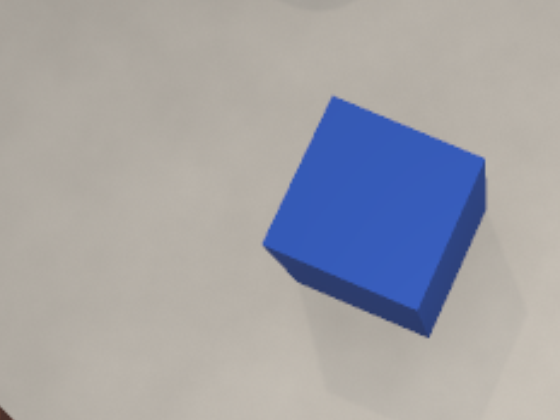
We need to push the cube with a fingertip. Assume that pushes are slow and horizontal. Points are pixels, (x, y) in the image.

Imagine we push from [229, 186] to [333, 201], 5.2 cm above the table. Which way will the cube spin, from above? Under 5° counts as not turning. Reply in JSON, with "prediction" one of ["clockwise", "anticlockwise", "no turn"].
{"prediction": "no turn"}
